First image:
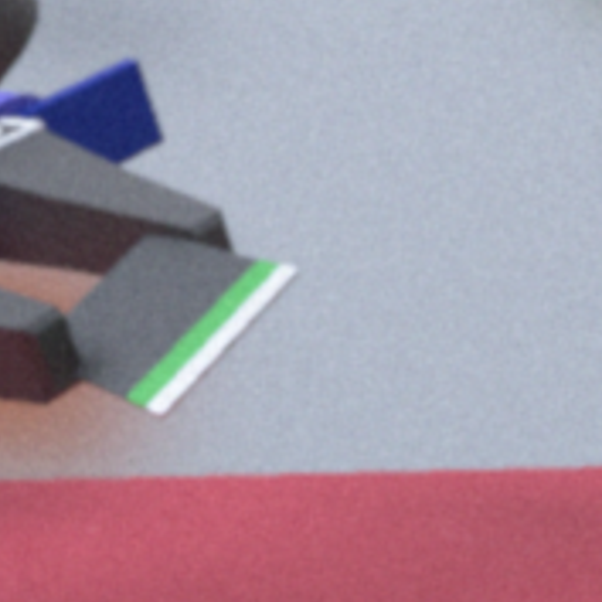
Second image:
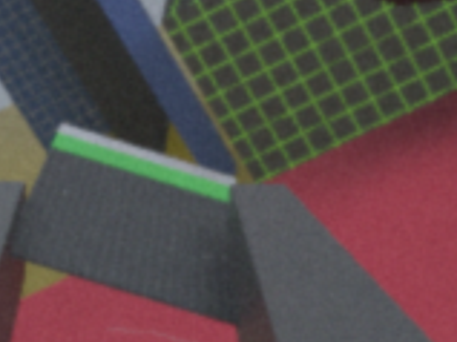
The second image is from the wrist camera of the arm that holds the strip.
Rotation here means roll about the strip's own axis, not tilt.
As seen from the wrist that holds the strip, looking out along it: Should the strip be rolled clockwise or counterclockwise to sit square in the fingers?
Counterclockwise
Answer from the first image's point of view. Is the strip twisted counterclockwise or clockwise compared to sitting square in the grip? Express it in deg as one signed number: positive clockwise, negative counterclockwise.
-16
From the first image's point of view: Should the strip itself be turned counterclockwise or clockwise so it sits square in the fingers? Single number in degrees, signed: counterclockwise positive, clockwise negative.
-16
